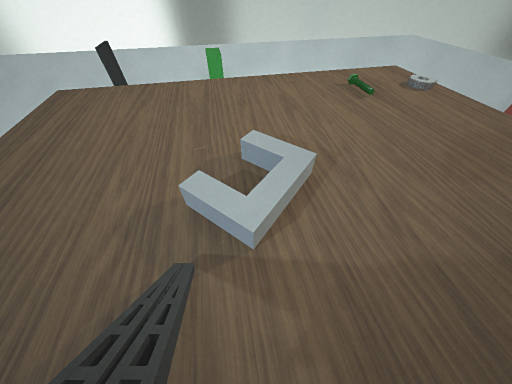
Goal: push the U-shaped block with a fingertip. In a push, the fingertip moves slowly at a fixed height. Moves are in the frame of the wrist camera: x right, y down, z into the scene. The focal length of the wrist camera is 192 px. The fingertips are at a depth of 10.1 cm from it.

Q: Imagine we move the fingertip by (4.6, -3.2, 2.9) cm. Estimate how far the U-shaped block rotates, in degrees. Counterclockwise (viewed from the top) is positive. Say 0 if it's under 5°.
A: 18
